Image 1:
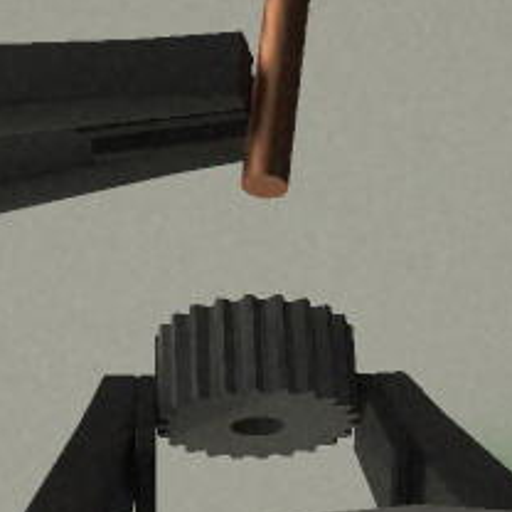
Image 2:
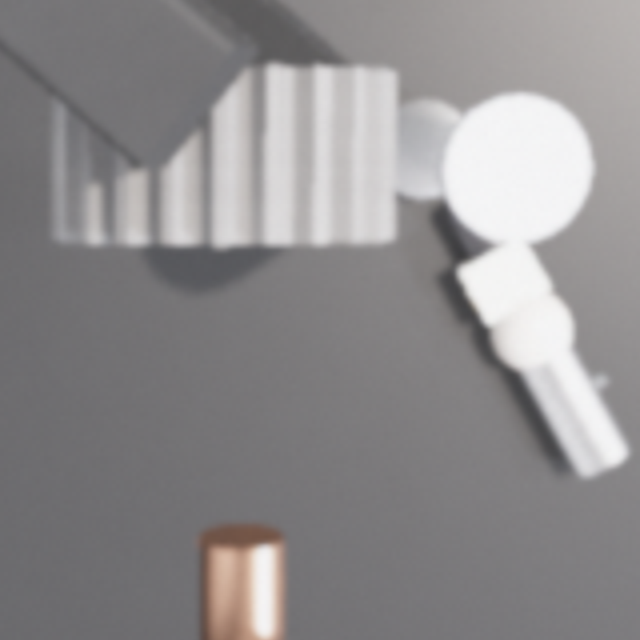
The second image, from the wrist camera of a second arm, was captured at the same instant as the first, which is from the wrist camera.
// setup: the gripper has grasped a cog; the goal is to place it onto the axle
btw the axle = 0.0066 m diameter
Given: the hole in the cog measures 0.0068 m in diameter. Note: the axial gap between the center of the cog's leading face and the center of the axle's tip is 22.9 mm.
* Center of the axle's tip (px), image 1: (264, 186)
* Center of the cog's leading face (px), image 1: (253, 337)
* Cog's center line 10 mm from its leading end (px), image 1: (257, 411)
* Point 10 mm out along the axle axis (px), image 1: (256, 252)
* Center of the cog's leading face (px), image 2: (222, 239)
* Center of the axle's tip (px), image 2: (241, 536)
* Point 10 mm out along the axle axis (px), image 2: (241, 411)
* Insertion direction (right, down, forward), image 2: [0.02, 0.95, 0.30]
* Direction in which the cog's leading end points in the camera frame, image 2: [0.00, 0.99, 0.15]
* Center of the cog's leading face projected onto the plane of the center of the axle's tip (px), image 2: (223, 530)
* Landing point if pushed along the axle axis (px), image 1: (272, 181)

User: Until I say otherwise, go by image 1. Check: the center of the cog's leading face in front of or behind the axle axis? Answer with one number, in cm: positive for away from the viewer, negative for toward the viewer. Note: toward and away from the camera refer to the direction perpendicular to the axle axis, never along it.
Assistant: -0.17

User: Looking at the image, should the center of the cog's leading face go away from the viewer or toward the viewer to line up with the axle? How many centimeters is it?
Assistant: Away, 0.17 cm

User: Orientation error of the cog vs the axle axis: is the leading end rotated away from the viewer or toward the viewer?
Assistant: Away

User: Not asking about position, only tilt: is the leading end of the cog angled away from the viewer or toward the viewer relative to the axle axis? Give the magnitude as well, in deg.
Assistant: Away, 2 deg

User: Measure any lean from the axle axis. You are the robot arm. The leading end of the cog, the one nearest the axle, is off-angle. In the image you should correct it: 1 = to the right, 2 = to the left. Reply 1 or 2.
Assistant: 1

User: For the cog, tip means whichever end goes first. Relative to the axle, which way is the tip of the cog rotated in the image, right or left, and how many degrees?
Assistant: Left, 9 degrees
